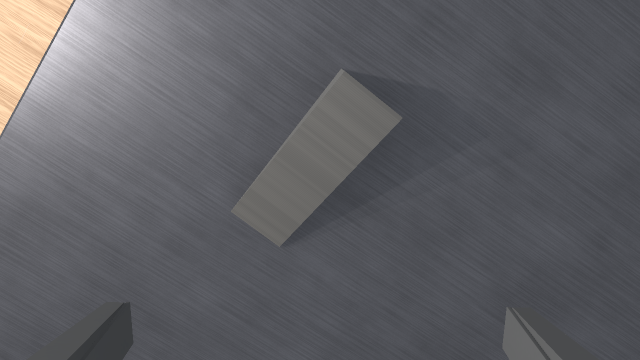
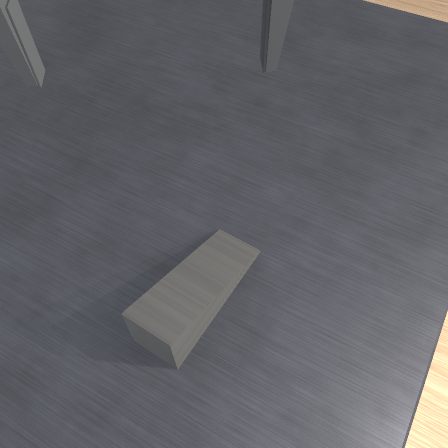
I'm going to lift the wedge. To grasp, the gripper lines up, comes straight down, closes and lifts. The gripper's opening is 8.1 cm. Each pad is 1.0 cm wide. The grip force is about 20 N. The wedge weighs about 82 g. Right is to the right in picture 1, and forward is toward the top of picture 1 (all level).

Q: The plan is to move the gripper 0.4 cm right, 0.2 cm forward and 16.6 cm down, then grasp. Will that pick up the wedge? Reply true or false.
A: false

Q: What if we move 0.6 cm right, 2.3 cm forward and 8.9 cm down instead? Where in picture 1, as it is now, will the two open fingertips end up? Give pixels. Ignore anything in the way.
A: (227, 146) and (442, 148)

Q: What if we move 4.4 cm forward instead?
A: (112, 120) and (523, 126)
